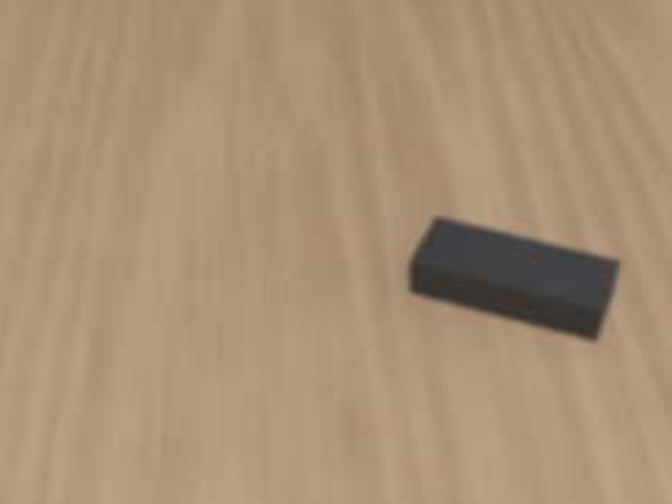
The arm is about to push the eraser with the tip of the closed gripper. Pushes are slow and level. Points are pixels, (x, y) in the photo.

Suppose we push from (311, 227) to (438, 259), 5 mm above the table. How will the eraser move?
It slides along with almost no turn.
